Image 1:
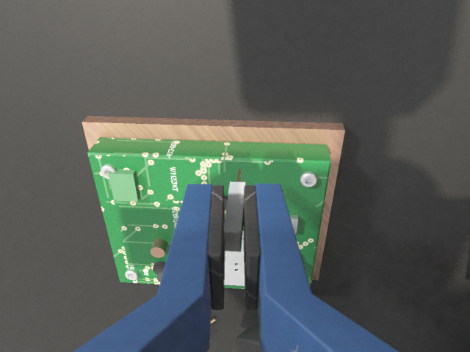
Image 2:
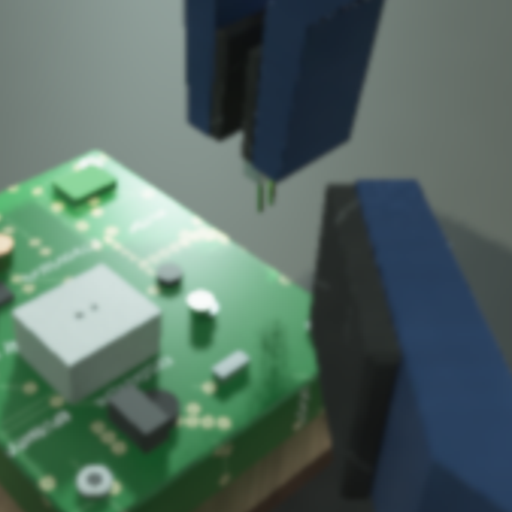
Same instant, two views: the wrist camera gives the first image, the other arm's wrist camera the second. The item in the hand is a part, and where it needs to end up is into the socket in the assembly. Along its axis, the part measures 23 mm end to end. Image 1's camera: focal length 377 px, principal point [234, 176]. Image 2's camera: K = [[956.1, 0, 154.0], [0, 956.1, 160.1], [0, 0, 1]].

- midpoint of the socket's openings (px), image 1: [236, 267]
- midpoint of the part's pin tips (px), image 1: [239, 174]
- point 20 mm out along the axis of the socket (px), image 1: [231, 325]
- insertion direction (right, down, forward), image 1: [0.07, -0.55, 0.83]
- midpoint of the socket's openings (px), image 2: [86, 311]
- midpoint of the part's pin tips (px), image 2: [265, 207]
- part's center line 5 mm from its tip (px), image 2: [266, 182]
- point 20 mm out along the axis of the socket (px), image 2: [80, 196]
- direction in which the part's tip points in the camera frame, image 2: [0.05, 0.81, 0.58]
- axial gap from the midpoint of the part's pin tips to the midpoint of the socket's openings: 2 mm
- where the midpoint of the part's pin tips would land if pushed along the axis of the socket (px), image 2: [265, 216]
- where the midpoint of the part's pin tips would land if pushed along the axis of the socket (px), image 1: [240, 170]
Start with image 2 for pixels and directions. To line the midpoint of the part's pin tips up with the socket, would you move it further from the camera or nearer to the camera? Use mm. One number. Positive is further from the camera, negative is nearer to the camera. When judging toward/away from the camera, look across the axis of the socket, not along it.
-23
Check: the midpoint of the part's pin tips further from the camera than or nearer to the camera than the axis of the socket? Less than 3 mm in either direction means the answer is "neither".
further
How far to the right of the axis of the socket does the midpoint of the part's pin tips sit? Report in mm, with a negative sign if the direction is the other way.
26
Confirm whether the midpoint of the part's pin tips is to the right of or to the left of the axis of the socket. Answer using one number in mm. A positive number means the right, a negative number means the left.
26
